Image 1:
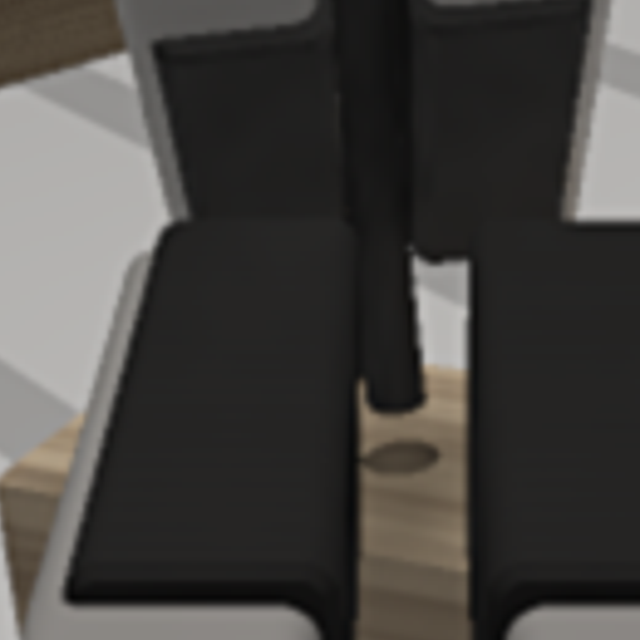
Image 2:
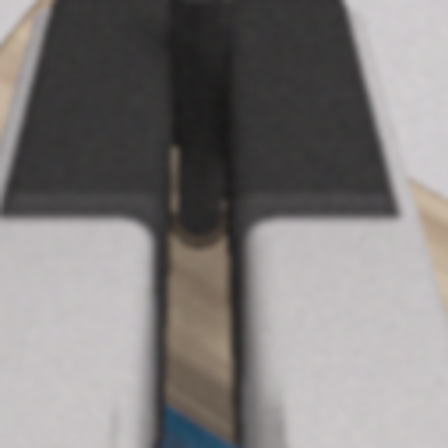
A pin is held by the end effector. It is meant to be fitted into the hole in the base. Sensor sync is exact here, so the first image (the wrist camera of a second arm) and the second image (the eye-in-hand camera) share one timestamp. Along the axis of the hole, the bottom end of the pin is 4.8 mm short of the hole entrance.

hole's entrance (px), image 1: [401, 457]
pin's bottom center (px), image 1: [396, 402]
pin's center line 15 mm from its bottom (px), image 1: [374, 191]
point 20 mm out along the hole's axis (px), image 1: [372, 180]
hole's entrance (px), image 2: [199, 223]
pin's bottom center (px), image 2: [199, 214]
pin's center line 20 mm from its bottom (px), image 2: [198, 106]
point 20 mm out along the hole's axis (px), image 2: [199, 118]
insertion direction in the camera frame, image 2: [0.00, 0.52, 0.86]
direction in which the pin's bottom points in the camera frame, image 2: [0.00, 0.51, 0.86]
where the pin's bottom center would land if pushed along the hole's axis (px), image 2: [199, 237]
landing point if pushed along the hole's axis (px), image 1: [403, 467]
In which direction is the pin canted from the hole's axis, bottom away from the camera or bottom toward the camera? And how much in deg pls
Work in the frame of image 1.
0 deg
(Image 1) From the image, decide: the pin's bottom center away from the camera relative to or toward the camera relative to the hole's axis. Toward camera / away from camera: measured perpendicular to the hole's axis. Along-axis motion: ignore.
toward
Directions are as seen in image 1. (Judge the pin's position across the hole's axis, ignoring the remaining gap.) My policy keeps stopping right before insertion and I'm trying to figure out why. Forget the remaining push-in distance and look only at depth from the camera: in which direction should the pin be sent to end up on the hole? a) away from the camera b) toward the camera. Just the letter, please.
a
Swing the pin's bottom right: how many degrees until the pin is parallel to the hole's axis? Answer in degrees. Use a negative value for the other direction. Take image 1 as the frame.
0
